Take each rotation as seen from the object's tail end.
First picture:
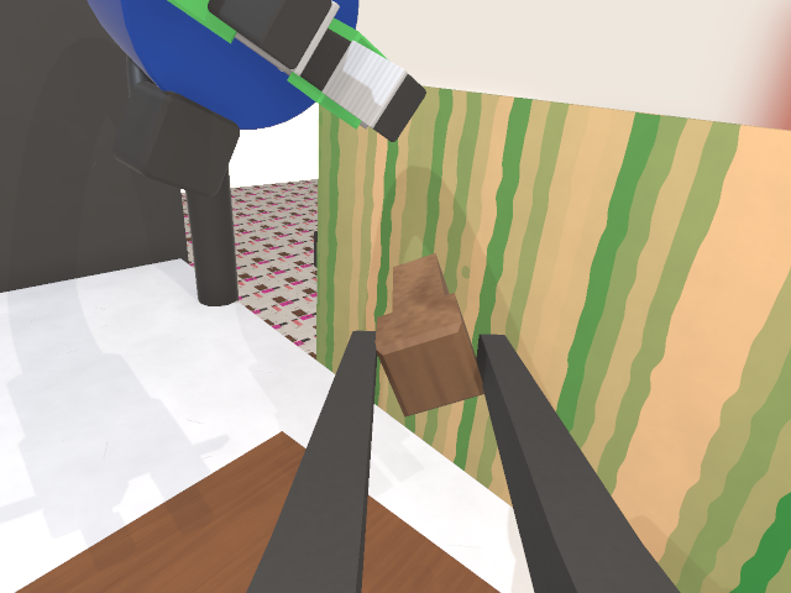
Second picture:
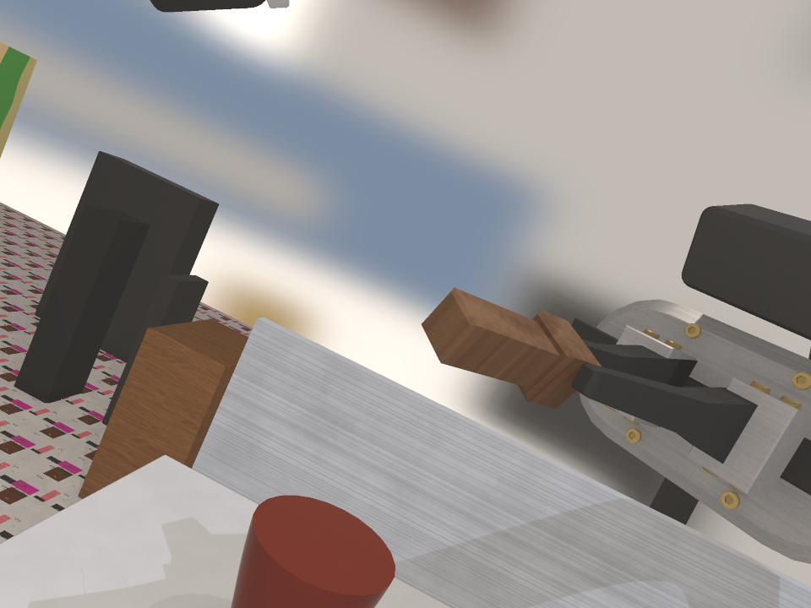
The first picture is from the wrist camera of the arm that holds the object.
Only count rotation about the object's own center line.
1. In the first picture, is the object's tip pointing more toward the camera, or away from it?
away
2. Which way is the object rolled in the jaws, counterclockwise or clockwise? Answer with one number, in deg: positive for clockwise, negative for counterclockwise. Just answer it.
-21
